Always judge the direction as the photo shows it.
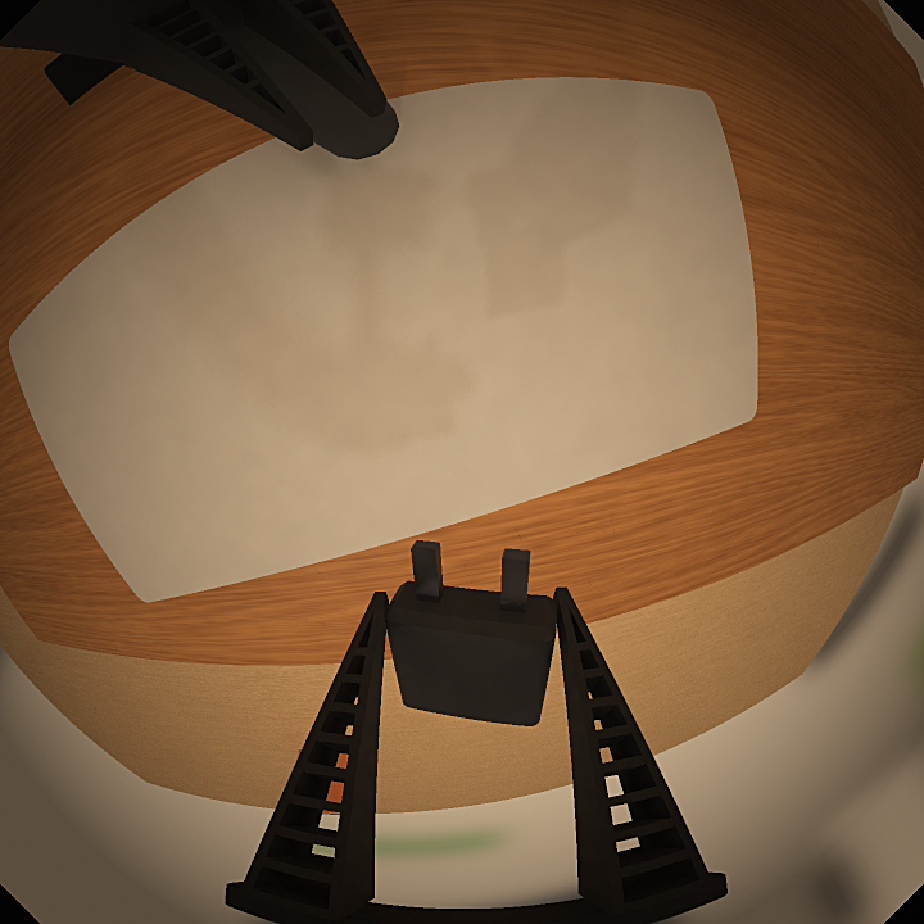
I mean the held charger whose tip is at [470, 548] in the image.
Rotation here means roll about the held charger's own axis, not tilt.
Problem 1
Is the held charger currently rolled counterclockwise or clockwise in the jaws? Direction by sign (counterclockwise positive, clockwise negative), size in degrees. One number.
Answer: -12.6
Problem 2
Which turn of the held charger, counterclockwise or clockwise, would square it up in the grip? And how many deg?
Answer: 12.6 degrees counterclockwise
